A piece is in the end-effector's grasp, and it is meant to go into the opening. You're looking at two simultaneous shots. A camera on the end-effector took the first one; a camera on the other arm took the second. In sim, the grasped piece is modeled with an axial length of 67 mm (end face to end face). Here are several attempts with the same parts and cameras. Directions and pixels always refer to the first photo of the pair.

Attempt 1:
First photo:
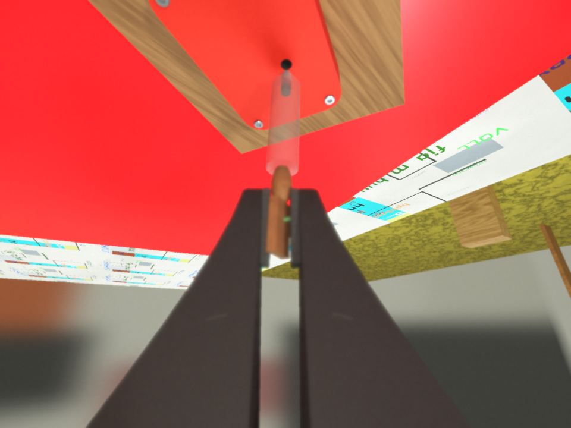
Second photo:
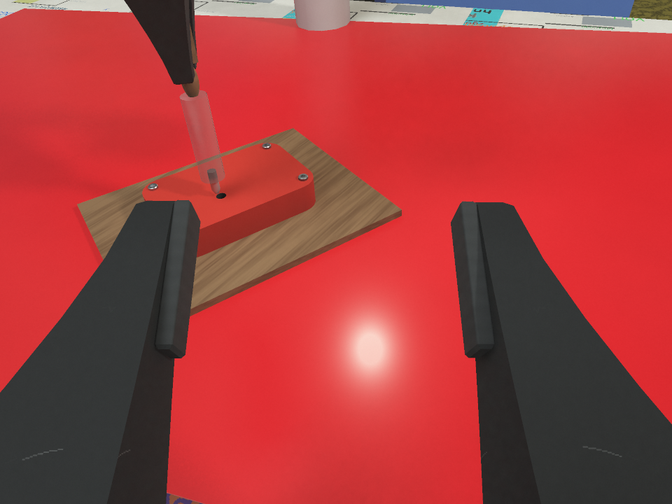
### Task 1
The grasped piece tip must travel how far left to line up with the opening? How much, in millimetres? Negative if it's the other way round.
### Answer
0
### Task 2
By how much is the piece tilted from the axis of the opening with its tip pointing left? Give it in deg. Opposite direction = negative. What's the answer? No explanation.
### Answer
-2.2
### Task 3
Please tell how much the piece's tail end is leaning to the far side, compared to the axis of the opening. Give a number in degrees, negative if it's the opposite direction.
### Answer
-0.2
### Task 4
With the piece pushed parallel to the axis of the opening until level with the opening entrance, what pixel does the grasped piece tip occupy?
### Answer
[286, 68]

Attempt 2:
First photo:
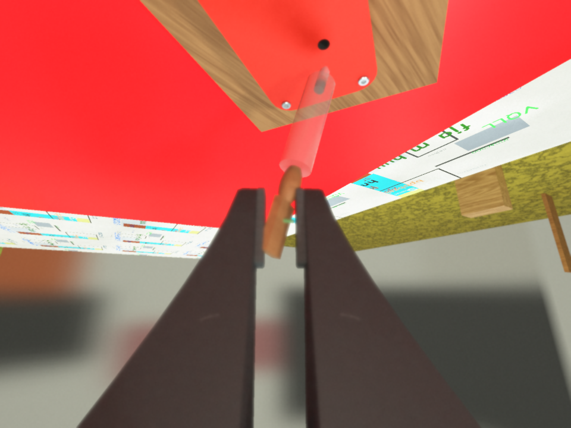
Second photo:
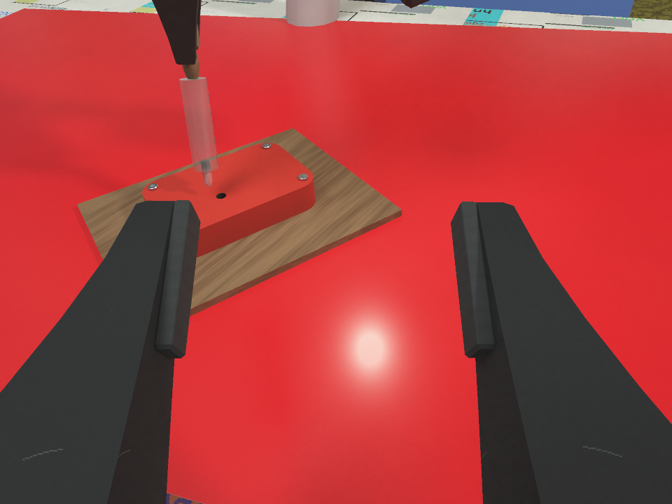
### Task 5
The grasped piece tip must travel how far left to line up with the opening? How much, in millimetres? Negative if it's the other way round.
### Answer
0
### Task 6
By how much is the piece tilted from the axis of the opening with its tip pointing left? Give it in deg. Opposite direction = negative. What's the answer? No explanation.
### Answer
-14.7
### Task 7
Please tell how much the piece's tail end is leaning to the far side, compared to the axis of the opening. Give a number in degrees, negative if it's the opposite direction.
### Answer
-6.5
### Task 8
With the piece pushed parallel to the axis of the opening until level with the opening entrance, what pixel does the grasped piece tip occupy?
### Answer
[324, 54]

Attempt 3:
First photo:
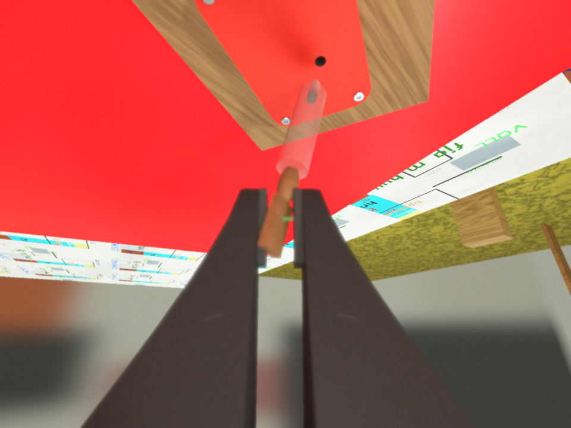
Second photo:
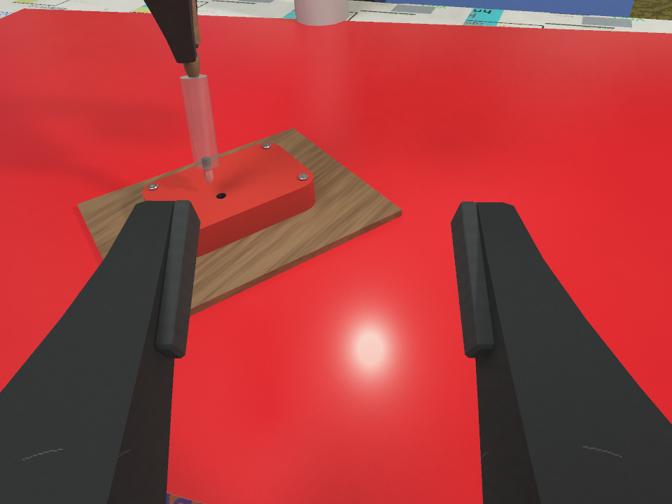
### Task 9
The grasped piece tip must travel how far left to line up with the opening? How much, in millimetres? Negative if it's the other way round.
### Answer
-2
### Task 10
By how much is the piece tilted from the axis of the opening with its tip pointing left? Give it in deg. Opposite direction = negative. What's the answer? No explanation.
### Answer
-12.5
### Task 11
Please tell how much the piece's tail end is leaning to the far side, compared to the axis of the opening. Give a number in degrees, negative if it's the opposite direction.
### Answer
-6.0
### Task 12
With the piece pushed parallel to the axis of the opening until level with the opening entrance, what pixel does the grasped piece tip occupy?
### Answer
[315, 70]

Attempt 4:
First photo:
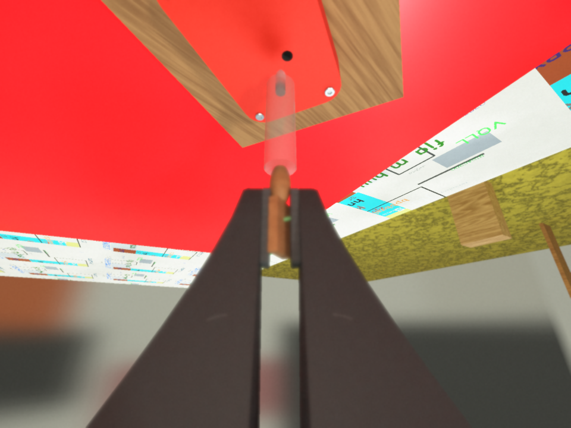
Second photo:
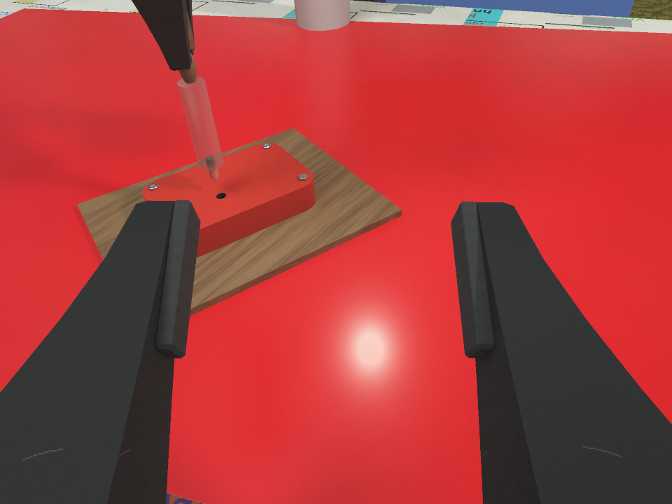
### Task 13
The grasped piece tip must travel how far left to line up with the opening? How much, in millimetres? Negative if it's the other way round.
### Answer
-2
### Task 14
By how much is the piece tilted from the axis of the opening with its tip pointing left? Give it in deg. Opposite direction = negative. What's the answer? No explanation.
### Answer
0.0
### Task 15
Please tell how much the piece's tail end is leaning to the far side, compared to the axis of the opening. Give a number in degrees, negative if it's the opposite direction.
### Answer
0.0
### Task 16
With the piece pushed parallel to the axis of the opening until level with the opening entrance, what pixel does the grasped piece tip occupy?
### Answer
[280, 59]
